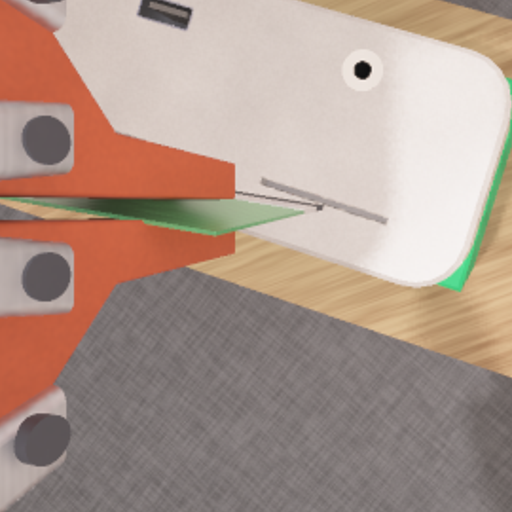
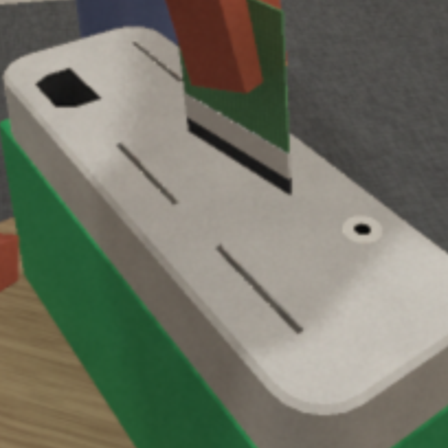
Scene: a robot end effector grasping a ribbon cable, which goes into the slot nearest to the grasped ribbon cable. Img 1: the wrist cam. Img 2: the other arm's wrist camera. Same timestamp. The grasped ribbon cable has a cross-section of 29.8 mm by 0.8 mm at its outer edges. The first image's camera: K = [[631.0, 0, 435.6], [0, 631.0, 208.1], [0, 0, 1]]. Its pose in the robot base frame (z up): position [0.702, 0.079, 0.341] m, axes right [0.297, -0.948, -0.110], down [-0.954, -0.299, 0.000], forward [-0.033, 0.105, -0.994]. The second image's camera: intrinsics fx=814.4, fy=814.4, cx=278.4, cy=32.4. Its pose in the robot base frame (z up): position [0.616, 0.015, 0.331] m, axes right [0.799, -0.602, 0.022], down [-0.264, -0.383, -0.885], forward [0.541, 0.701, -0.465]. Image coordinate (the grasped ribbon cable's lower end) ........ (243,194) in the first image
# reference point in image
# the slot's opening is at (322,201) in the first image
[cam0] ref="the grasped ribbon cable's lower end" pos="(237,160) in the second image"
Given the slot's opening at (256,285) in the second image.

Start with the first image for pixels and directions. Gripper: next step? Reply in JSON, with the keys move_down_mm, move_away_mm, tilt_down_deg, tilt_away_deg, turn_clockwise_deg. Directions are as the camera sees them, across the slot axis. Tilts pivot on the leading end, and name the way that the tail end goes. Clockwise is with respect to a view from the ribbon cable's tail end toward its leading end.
{"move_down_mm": 0.6, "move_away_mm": -5.7, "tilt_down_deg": -4, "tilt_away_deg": -1, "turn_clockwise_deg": 8}
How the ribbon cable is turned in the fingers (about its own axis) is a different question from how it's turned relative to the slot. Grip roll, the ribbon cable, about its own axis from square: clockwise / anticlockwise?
clockwise
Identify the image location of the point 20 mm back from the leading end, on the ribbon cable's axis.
(184,201)
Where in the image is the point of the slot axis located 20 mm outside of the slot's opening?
(292,199)
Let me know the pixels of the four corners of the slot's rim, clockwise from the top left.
(261,177), (387,218), (385,224), (259,184)
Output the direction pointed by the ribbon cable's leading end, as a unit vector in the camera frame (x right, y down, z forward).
[0.13, -0.08, 0.99]
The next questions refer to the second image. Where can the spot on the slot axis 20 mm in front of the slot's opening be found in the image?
(257,212)
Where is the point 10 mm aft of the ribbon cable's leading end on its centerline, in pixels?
(234,120)
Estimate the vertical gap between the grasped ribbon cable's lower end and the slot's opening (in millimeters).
29.8 mm
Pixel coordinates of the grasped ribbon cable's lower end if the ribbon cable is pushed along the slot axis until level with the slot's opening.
(237,272)
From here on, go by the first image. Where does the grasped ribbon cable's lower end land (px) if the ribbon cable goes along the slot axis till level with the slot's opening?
(298,197)
